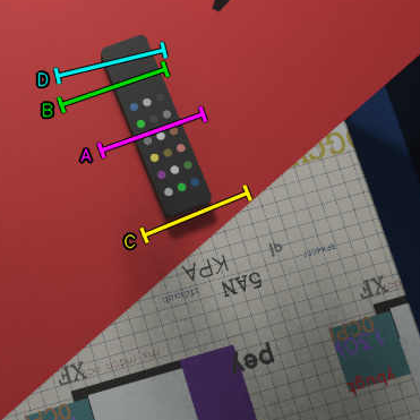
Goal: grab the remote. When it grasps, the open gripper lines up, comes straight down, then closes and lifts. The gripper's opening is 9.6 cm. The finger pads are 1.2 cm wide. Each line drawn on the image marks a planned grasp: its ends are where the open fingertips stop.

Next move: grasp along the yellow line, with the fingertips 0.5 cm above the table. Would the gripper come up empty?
Yes.
